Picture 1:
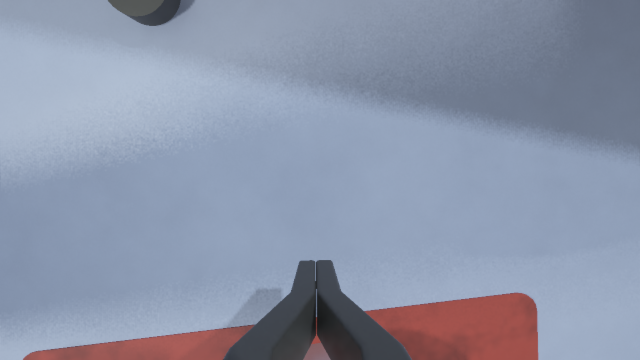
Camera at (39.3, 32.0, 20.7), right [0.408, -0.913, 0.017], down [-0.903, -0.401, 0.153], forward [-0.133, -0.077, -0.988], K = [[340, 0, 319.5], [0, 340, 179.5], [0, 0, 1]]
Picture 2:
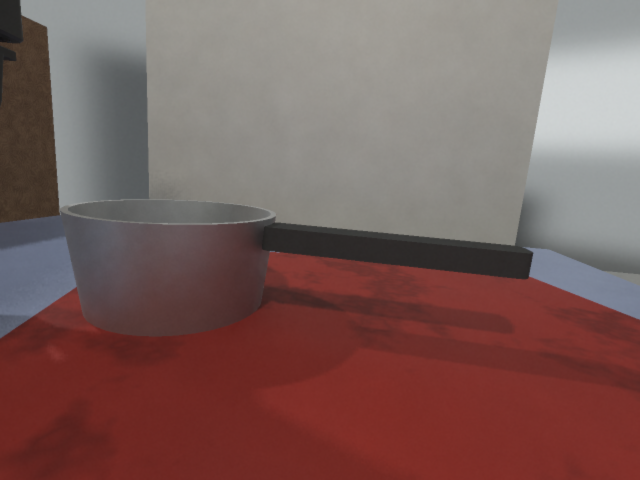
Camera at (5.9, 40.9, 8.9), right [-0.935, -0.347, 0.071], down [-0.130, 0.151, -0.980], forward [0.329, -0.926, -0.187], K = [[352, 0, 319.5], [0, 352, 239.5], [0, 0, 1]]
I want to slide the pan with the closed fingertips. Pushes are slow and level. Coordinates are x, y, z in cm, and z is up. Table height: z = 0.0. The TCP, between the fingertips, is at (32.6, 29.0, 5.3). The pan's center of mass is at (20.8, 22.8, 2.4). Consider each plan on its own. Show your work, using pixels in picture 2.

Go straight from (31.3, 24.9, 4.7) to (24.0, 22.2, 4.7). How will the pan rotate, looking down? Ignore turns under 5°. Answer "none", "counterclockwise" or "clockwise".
Center of mass: (195, 265)
Path: (49, 216) to (163, 225)
Looking along the push, its line passes 1.7 cm left of the center of mass.
Pushing on the left turns it clockwise.
Answer: clockwise

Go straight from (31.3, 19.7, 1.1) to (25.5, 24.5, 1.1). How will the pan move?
Center of mass: (195, 265)
Path: (118, 253) to (119, 279)
Looking along the push, its line passes 4.3 cm right of the center of mass.
Pushing on the right turns it counterclockwise.
Answer: It slides, and turns counterclockwise by about 25° (seen from above).
